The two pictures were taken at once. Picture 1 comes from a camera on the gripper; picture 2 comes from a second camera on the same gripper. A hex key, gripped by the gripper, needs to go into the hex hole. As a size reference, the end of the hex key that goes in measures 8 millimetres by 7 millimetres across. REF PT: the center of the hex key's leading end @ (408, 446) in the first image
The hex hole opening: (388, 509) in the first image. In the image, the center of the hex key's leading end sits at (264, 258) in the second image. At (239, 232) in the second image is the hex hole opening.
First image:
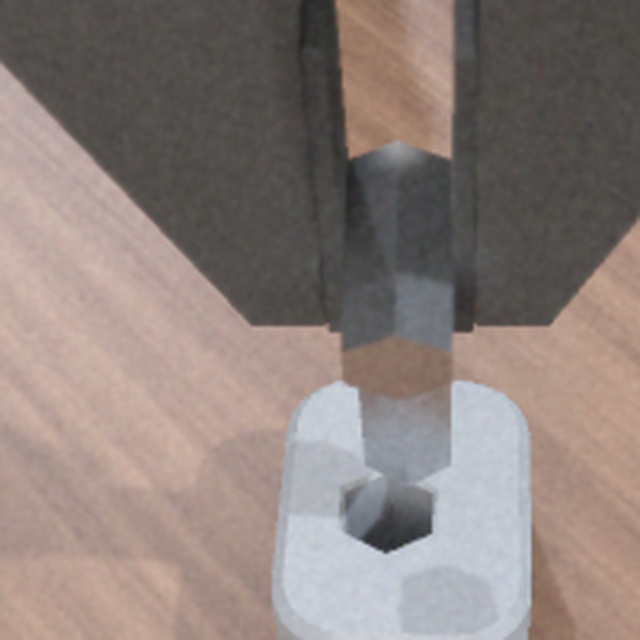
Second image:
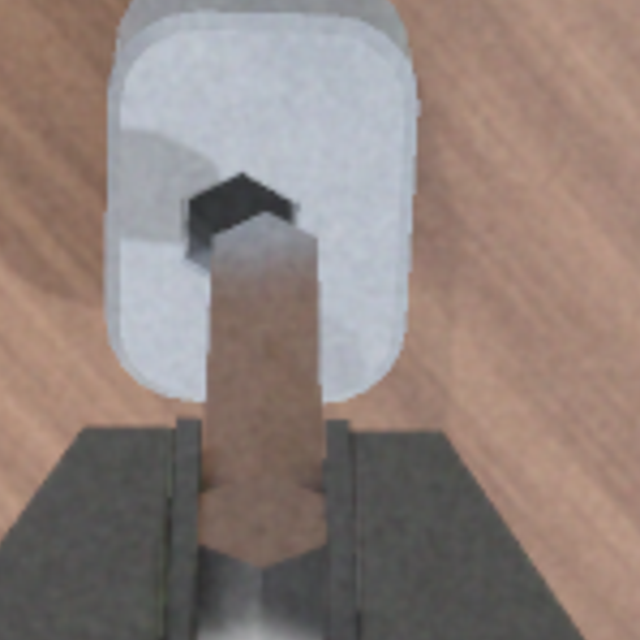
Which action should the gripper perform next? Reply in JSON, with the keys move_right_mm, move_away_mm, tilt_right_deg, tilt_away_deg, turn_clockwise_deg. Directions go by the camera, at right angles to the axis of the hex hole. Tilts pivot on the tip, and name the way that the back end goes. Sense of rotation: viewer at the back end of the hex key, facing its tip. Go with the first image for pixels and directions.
{"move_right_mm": -1.7, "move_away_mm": -1.0, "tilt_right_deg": 1, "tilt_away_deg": 12, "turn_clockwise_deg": 1}
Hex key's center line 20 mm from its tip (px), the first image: (403, 315)
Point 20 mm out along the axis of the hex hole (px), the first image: (384, 348)
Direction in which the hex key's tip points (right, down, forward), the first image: [0.00, 0.48, 0.88]
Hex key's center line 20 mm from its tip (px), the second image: (262, 449)
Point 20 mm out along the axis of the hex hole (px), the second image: (238, 353)
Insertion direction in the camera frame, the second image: [0.01, -0.36, 0.93]
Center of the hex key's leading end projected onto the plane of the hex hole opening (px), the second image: (264, 219)
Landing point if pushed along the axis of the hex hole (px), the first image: (408, 500)
